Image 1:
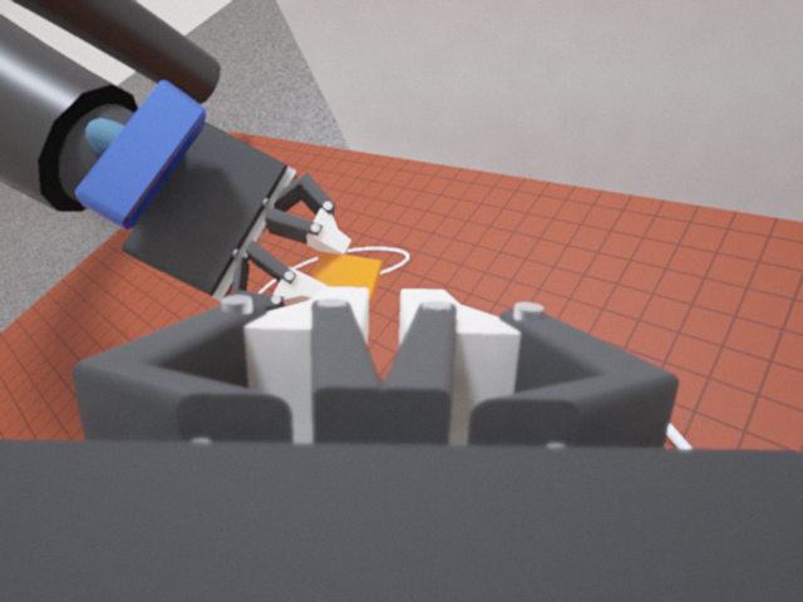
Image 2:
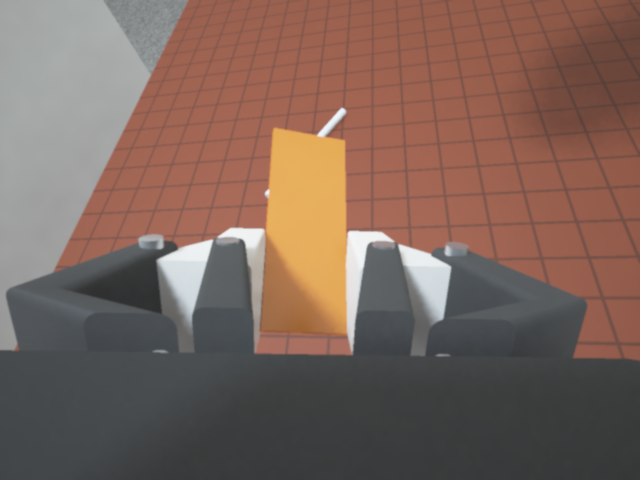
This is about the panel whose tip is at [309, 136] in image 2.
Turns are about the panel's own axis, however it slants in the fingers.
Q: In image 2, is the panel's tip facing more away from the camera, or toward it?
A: Away
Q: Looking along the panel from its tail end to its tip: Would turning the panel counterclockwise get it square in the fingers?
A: Yes
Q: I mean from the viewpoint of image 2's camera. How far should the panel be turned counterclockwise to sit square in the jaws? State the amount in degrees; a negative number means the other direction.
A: 13
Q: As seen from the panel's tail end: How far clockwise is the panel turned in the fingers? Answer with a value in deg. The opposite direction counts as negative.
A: 13
